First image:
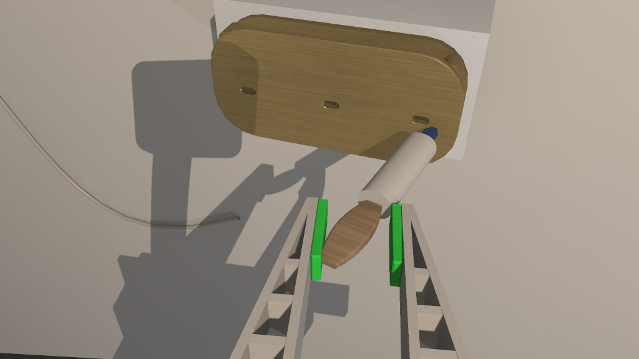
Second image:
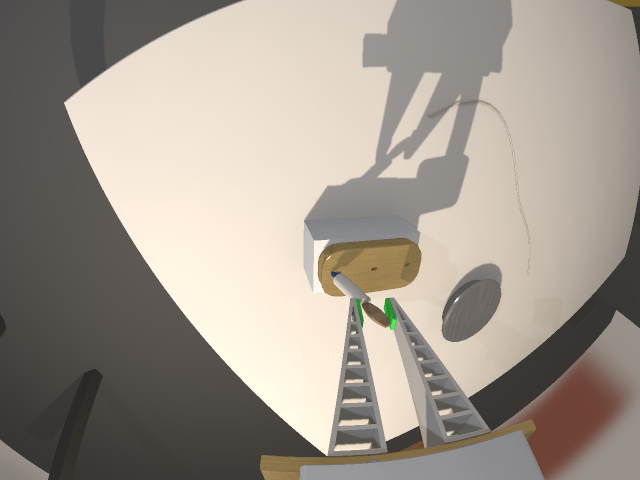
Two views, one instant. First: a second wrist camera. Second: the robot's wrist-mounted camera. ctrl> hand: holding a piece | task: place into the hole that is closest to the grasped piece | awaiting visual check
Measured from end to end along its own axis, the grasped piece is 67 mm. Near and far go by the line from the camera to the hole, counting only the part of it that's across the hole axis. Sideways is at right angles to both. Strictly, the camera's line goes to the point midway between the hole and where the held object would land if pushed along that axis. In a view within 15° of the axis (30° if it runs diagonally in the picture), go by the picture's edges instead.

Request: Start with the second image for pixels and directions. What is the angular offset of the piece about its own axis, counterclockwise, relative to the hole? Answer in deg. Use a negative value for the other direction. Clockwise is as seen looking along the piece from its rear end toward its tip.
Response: 0

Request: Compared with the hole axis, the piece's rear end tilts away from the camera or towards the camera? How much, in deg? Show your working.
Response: Tip at (332, 272)
50 mm back along its center line: (371, 310)
If it were straight, that would be at (354, 314)
The difference has a component of 5.9 px away from the camera
At about 1.17 px/mm, that's 5.9 / 1.17 = 5.0 mm
Its rear end leans asin(5.0 / 50) = 6° that way, so its tip points towards the camera
Final answer: Away, 6 degrees

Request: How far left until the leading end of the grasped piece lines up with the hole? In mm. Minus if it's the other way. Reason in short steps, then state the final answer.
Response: Tip at (332, 272), hole at (337, 273)
Gap along the axis ≈ 0.4 mm
Pushed straight in, it lands at (331, 271)
Its miss has a component of 4.6 px left
Scale that way ≈ 1.36 px/mm
Offset = 4.6 / 1.36 = 3.4 mm
Final answer: -3.4

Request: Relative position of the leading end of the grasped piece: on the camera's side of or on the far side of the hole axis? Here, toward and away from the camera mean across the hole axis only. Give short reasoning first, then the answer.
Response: The second image: tip at (332, 272), hole at (337, 273)
The first image: tip at (434, 128), hole at (420, 120)
Let g be the gap along the axis, d the offset away from the second image's camera, and s the offset to the right in the second image
s ≈ -3.4 mm
In the second image it looks -2.8 mm out along the axis: 0.58 g + 0.81 d + 0.01 s = -2.8
In the first image it looks 1.2 mm out along the axis: 0.53 g - 0.7 d + 0.48 s = 1.2
Solving: g = 0.4 mm, d = -3.7 mm
Final answer: Camera's side

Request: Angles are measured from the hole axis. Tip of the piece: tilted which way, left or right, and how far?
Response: 12° to the left

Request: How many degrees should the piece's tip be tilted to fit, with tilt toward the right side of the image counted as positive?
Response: 12°
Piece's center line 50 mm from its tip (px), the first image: (360, 221)
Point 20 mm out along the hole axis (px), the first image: (408, 156)
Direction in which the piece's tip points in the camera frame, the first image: [0.51, -0.54, 0.67]
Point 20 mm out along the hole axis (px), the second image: (346, 288)
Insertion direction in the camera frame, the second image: [-0.22, -0.40, 0.89]
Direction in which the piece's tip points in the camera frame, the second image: [-0.44, -0.37, 0.82]
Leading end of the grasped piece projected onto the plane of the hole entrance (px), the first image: (434, 127)

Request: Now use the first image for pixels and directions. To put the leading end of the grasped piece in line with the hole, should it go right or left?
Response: Left

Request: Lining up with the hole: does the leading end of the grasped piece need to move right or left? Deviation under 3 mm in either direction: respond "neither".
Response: Left
